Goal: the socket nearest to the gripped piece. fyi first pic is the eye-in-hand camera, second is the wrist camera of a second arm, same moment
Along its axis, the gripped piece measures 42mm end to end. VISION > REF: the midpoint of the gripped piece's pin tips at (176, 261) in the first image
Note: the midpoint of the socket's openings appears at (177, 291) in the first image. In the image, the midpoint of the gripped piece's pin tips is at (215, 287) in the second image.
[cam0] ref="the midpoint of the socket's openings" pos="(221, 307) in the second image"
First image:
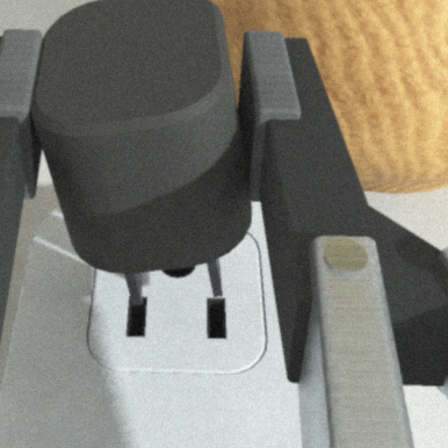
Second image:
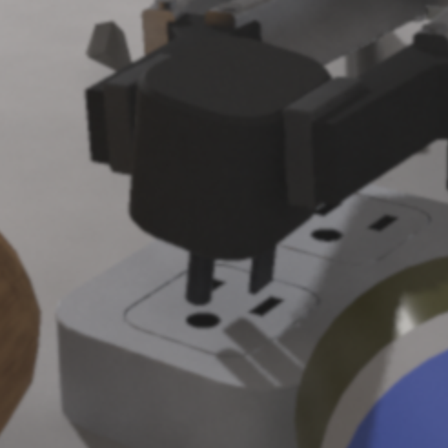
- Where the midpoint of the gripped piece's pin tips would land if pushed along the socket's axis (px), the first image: (177, 282)
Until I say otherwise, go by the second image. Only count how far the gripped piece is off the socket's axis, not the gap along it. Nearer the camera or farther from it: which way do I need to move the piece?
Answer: Farther from it.
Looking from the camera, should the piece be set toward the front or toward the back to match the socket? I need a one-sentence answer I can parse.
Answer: It should be set toward the back.
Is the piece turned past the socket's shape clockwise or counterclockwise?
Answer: counterclockwise
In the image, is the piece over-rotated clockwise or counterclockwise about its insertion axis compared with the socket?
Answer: counterclockwise
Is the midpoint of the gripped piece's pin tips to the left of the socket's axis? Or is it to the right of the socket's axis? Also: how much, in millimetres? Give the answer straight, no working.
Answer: 1.1 mm left
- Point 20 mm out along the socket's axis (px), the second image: (219, 207)
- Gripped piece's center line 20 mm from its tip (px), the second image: (225, 189)
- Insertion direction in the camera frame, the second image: [0.06, 0.95, 0.31]
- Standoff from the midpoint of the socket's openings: 4.9 mm
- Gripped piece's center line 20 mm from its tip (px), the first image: (155, 170)
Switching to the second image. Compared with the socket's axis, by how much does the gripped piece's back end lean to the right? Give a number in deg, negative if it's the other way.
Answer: 6
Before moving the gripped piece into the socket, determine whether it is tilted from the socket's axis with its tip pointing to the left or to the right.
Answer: Left
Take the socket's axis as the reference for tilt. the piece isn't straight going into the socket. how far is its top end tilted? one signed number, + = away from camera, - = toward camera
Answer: -5°
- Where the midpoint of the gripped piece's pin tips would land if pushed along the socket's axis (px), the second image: (215, 311)
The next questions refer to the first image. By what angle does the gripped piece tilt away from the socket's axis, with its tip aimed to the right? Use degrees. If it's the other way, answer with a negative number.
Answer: 7
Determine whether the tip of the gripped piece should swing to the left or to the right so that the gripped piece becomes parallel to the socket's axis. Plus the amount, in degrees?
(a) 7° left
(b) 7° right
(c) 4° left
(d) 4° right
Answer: a
